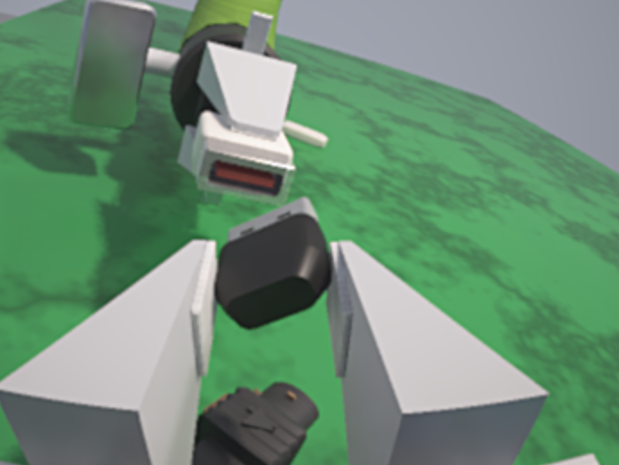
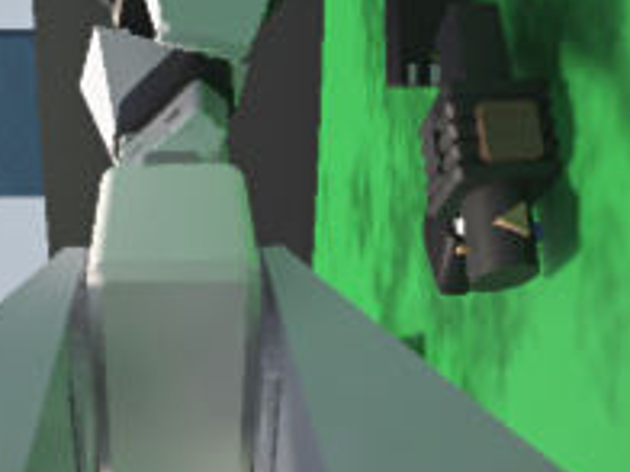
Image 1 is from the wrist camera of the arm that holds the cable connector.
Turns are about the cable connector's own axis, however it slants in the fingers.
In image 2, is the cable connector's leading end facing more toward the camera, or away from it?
Toward
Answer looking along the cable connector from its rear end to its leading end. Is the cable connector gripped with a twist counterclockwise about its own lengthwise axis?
Yes
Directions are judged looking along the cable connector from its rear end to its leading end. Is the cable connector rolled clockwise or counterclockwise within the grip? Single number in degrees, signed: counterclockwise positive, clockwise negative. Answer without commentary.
26.6
